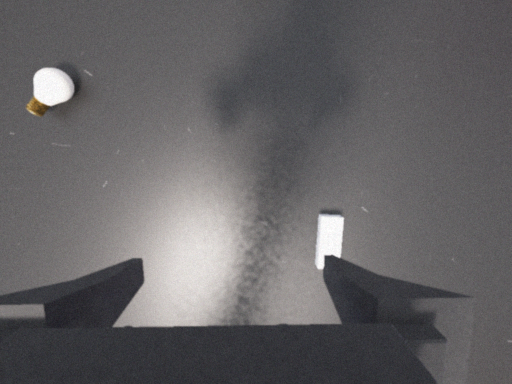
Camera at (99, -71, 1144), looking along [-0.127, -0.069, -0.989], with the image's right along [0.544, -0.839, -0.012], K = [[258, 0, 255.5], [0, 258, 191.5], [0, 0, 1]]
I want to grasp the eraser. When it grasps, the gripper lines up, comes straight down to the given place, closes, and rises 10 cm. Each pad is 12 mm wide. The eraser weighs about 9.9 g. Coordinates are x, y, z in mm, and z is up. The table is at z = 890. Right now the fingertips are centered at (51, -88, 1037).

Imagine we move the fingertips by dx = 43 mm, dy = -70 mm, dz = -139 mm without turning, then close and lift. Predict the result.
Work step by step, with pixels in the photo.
Open fingertips: (291, 208) and (372, 206)
Their height above the table: 8 mm
Way in: clear.
Between the pads: nothing. They close 2 mm to the side of it.
Answer: The fingers miss it, and close on air.

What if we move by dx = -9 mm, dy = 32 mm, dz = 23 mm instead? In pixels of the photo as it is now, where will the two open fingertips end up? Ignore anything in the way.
(23, 271) and (249, 267)

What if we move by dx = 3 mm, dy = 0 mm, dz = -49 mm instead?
(180, 231) and (306, 228)
